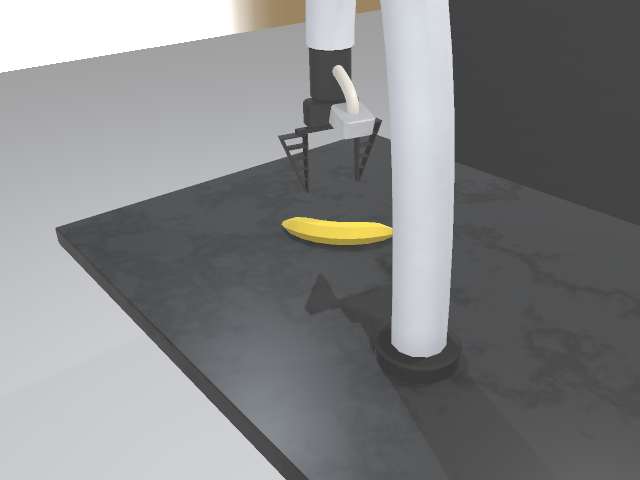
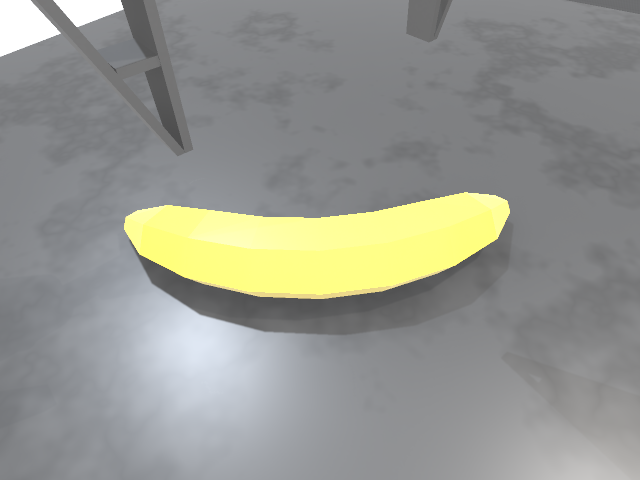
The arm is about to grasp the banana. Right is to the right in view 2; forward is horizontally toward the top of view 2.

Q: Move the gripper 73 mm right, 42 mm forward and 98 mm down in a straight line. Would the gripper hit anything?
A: Yes
